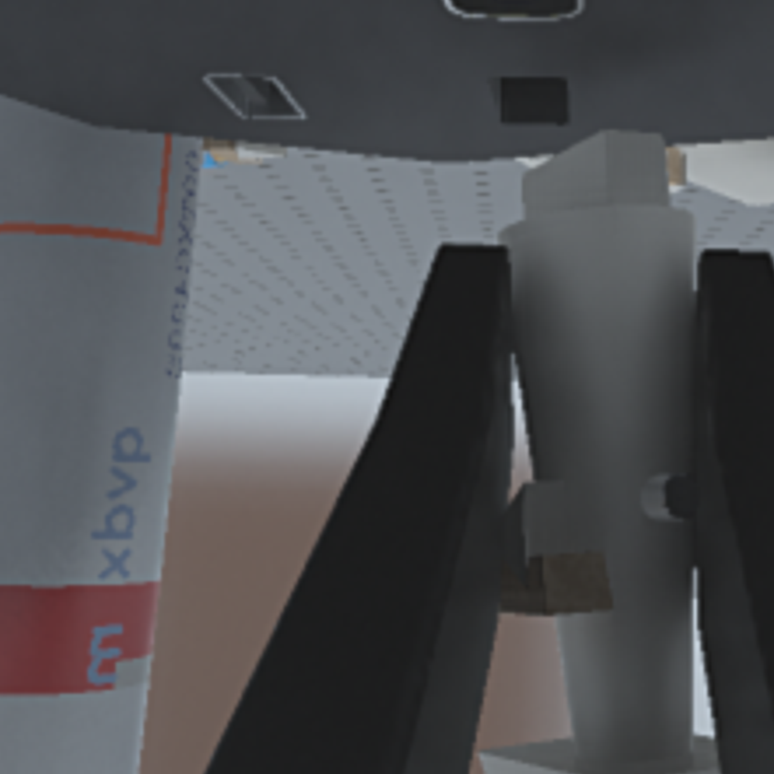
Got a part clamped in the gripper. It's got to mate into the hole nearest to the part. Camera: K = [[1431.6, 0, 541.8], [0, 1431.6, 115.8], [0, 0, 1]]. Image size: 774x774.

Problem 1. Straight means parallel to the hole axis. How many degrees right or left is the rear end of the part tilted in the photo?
5° right.
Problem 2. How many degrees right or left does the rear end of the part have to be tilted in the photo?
5° left.
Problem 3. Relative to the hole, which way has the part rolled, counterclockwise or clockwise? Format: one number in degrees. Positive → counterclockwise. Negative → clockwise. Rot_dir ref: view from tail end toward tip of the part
-30
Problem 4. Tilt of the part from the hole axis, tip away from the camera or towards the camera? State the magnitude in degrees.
away, 2°
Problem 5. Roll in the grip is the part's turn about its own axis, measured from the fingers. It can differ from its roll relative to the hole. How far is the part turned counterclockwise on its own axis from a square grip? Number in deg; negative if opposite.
-30
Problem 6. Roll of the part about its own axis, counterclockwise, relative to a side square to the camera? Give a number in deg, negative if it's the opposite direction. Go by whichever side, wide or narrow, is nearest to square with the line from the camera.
-31
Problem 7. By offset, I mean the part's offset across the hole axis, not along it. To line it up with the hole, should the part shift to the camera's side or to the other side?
the other side
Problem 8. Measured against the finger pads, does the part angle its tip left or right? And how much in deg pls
left, 5°
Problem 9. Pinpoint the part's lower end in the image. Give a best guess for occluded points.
(589, 154)
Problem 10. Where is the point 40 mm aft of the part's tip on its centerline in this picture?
(629, 690)
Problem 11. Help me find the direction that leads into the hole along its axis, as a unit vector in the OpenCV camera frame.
[0.03, -0.97, 0.25]
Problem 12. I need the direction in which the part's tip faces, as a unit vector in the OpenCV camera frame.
[-0.06, -0.96, 0.28]
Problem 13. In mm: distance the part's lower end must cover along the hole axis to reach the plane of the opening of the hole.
5 mm
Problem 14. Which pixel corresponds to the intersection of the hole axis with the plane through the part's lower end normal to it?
(529, 163)
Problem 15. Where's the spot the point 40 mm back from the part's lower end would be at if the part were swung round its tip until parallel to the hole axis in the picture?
(579, 689)
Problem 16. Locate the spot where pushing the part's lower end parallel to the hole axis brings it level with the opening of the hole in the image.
(591, 92)
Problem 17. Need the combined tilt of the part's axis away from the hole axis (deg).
5°
